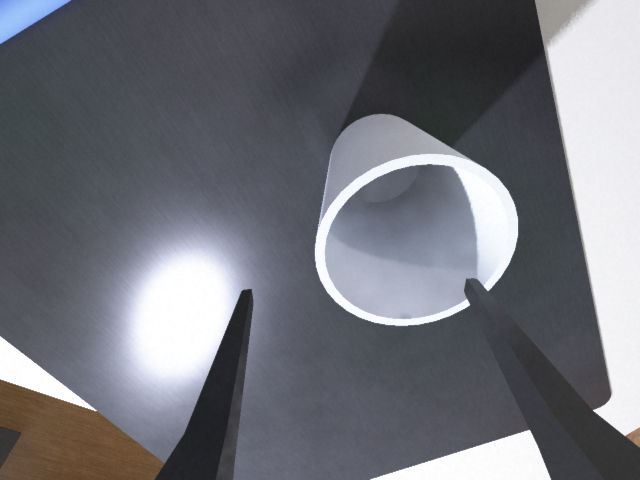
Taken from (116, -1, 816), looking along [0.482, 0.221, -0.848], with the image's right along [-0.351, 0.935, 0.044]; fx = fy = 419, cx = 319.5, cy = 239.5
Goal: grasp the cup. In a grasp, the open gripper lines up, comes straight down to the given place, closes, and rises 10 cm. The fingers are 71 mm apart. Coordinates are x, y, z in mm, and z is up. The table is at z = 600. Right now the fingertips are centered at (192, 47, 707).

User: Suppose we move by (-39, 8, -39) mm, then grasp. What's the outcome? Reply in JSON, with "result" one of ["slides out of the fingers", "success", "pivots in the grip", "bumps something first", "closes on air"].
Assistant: {"result": "slides out of the fingers"}

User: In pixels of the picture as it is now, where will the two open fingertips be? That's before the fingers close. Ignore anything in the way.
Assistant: (312, 153) and (502, 145)
